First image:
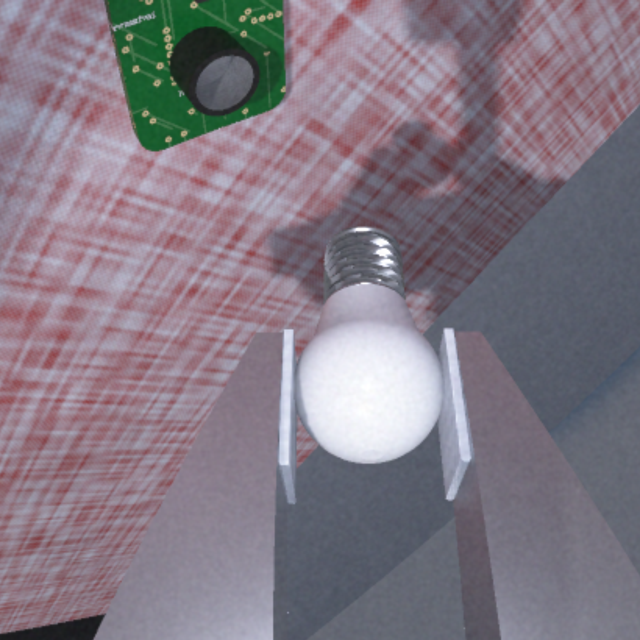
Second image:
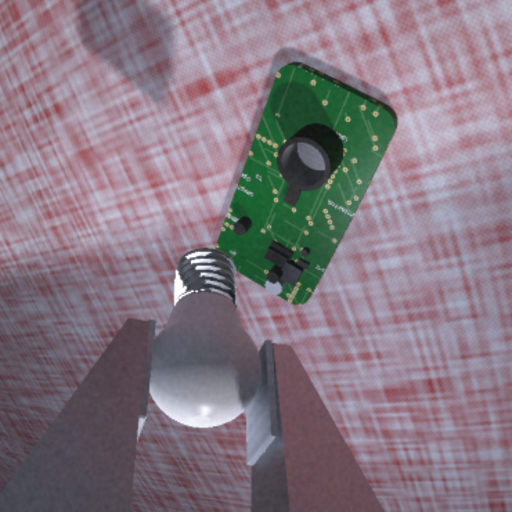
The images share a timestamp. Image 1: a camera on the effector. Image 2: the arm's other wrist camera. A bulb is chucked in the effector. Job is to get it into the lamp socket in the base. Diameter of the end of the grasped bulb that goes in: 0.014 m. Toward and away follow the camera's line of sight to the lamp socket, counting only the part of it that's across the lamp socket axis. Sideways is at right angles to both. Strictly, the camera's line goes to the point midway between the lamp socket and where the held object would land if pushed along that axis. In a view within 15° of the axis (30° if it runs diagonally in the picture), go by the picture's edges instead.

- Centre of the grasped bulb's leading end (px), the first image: (362, 251)
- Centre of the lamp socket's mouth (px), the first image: (225, 83)
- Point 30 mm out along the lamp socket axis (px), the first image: (279, 145)
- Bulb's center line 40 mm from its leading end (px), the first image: (371, 453)
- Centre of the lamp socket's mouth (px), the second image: (303, 164)
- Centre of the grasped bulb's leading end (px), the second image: (206, 267)
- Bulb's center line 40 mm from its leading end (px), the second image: (201, 418)
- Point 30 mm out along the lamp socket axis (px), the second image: (264, 202)
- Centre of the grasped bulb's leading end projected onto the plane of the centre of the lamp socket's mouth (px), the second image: (306, 166)
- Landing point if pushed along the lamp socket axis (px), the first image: (220, 85)

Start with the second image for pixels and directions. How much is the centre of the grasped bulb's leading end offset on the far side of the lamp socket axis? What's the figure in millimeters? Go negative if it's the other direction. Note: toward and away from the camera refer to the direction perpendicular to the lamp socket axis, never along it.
-0.5

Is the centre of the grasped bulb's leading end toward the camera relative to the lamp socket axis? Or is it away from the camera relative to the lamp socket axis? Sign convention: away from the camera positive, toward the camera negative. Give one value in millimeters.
-0.5

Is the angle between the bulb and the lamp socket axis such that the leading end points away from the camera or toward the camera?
Away

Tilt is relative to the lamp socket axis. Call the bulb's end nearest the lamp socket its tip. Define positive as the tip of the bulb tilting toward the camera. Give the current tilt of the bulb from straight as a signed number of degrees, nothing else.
-9

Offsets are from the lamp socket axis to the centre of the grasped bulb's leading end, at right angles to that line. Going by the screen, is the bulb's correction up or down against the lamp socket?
The correction is up on the screen.

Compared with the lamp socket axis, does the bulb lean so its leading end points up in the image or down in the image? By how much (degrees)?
Up, 29 deg

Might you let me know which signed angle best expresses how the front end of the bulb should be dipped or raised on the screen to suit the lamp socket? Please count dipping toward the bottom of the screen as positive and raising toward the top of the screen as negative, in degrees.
+29°

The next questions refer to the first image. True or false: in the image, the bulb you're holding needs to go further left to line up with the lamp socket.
False

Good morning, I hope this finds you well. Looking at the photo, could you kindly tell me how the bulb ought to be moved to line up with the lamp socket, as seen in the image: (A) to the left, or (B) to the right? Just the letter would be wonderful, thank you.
B

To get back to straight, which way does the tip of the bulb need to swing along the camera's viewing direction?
Toward the camera
